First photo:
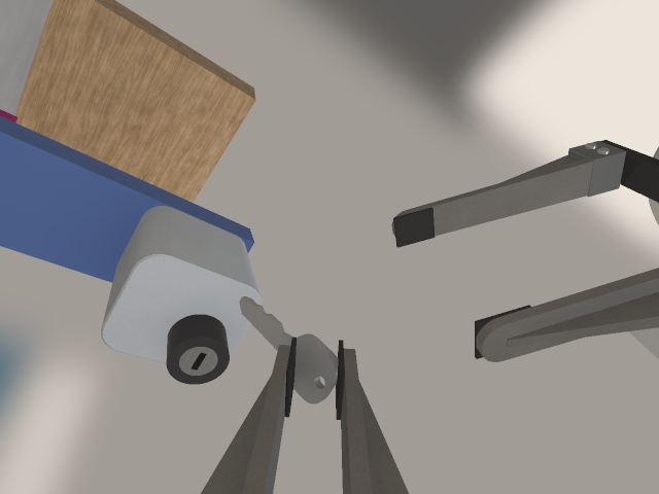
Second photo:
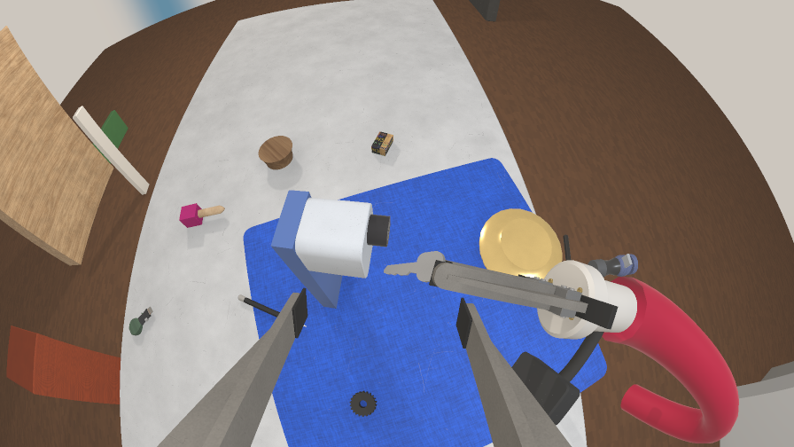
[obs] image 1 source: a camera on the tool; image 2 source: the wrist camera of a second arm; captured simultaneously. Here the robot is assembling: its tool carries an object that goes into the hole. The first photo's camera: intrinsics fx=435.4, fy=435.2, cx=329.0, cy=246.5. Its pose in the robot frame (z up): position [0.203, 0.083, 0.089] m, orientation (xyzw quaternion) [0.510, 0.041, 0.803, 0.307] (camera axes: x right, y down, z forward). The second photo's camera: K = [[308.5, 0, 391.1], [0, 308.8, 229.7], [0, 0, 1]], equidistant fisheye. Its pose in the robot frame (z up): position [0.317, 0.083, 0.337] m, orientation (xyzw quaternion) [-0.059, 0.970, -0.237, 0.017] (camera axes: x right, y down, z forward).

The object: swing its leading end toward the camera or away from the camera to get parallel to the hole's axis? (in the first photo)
Away
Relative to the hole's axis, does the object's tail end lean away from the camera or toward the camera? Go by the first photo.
Away
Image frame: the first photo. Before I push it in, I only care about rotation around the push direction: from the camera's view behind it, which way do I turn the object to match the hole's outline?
Clockwise
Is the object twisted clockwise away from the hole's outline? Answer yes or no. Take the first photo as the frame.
No
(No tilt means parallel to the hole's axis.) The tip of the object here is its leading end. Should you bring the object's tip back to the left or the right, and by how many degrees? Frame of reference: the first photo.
The right, 29°
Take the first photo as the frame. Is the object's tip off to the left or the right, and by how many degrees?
The left, 29°
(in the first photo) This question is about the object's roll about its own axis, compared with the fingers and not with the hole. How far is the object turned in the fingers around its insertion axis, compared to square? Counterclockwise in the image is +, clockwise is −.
-34°
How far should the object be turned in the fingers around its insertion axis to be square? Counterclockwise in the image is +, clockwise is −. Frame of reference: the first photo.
34°
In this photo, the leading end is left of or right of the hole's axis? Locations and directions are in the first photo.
Right
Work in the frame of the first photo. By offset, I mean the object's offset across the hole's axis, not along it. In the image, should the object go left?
Yes
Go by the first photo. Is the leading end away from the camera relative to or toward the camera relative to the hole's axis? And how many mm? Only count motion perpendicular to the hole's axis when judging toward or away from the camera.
24.9 mm toward
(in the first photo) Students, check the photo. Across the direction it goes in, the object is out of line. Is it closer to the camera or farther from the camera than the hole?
Closer
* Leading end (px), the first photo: (242, 299)
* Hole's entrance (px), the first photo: (198, 361)
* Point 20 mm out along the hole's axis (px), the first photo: (201, 402)
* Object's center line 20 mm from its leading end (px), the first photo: (280, 337)
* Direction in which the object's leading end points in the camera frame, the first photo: [-0.70, -0.57, 0.44]
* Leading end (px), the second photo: (384, 271)
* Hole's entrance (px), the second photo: (388, 231)
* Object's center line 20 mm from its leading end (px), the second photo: (410, 268)
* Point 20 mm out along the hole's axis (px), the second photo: (416, 234)
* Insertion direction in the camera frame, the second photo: [-0.99, -0.11, 0.06]
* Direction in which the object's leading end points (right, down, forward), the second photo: [-0.82, 0.15, 0.56]
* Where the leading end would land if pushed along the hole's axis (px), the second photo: (382, 271)
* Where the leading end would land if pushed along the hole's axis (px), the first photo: (242, 297)
